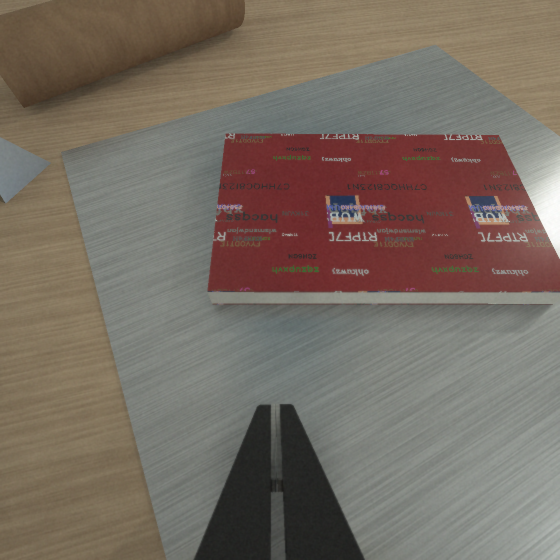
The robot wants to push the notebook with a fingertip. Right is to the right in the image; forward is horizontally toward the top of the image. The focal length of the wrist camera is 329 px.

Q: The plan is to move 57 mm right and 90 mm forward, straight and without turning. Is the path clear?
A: No.
